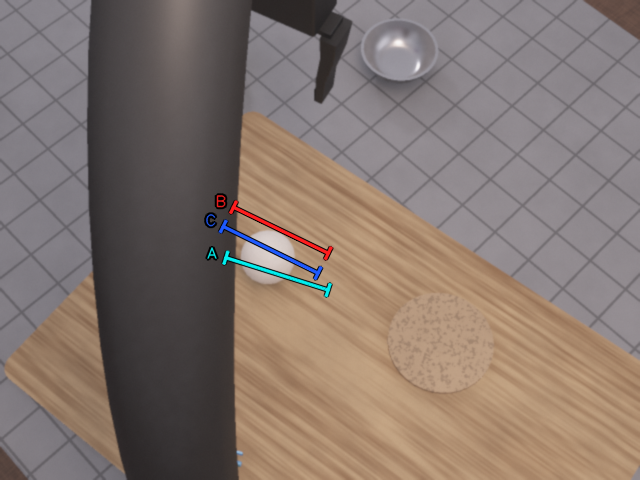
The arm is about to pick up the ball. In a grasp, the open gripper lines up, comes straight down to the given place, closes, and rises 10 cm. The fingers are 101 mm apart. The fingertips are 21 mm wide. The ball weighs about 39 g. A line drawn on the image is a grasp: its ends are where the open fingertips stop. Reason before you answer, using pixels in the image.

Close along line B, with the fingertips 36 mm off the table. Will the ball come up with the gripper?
Open fingertips: (233, 207) and (328, 253)
Way in: clear.
The fingers overlap it by 8 mm from their tips.
They meet a corner or a slope.
That's too steep for friction to hold.
Answer: No.
